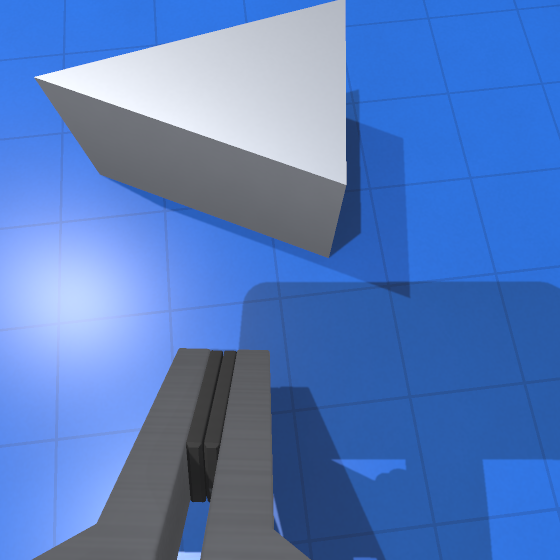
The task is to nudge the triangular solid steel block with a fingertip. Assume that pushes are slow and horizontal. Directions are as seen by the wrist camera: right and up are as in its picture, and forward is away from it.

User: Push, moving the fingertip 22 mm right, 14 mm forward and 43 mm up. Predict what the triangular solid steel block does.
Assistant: It slides, and turns counterclockwise by about 45° (seen from above).

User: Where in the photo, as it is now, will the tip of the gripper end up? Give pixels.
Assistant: (334, 159)
